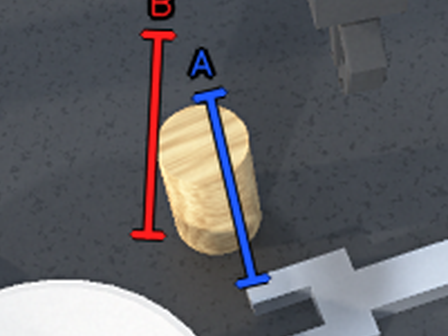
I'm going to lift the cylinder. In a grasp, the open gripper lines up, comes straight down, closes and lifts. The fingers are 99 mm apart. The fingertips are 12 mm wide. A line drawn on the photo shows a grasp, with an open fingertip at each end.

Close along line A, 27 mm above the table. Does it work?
Yes.
